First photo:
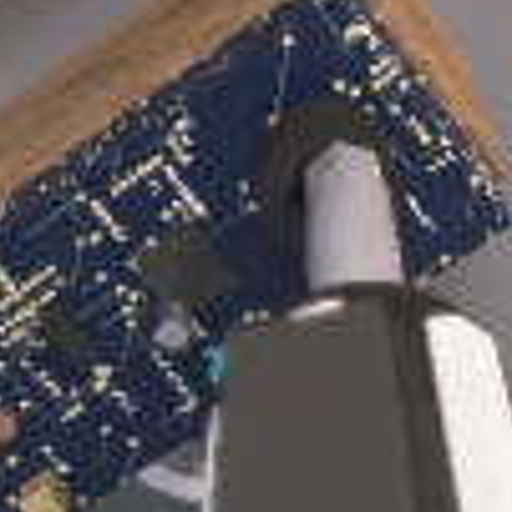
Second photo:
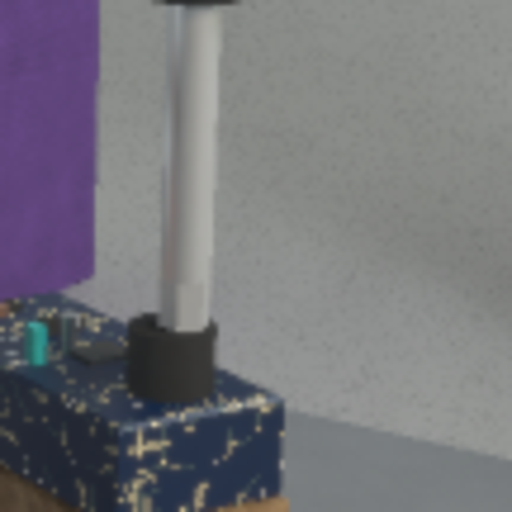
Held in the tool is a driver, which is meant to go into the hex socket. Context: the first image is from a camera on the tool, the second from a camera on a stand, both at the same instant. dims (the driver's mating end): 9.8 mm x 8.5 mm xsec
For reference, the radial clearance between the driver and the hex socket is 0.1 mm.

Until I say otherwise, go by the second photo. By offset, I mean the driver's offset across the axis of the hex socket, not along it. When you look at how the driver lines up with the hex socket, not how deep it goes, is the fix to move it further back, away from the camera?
Yes
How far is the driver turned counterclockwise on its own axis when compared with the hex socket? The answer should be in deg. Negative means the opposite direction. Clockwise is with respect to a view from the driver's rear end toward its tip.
-21
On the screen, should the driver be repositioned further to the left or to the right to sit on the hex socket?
It should be repositioned further to the left.
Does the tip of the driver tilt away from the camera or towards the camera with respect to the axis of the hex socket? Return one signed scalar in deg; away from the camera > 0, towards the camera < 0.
0
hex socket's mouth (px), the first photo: (329, 194)
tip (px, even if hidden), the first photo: (345, 178)
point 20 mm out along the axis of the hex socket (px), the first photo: (333, 252)
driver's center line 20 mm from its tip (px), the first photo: (350, 234)
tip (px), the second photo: (183, 327)
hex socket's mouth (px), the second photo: (172, 324)
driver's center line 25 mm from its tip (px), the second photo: (187, 199)
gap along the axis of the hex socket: 0.1 mm
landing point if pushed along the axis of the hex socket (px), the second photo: (183, 328)
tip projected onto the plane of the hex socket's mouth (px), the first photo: (345, 177)
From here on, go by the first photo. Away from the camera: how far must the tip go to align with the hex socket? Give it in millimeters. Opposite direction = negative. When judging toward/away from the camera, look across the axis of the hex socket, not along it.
+2.0
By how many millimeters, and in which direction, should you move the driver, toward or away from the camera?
2.0 mm away from the camera
